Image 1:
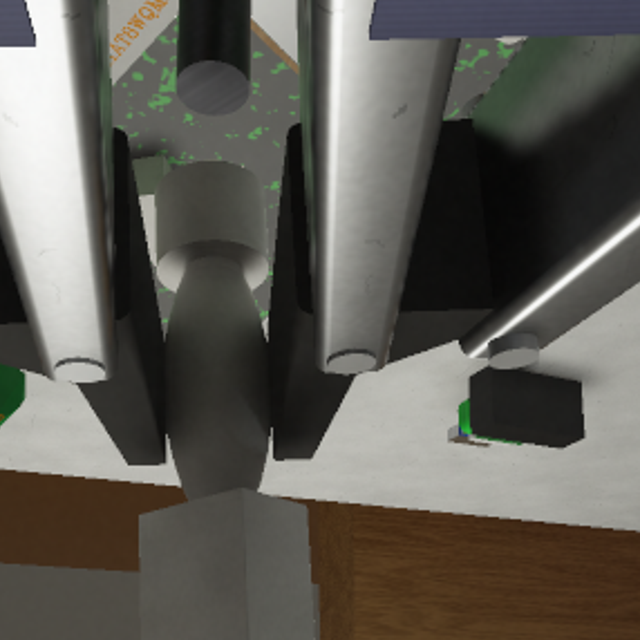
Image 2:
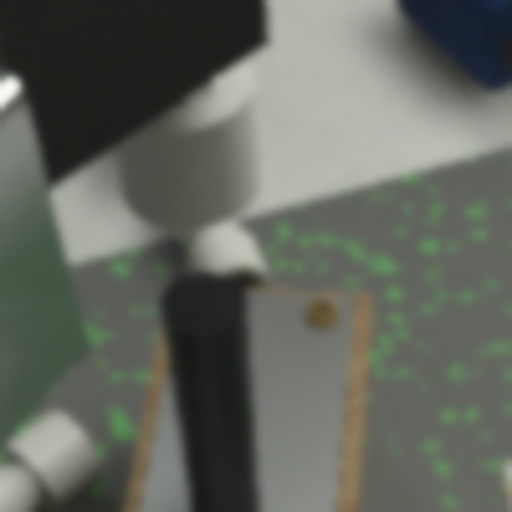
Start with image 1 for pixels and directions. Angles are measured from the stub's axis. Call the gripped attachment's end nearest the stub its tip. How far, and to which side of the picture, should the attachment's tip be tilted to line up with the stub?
3° to the right
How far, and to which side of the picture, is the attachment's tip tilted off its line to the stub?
3° to the left
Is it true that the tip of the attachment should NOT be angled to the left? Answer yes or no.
yes
